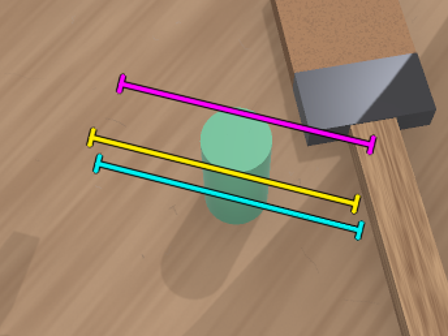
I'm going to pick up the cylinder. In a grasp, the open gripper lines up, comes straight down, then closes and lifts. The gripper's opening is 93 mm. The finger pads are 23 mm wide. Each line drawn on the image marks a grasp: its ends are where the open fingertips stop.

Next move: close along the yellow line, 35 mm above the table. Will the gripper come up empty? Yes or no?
No
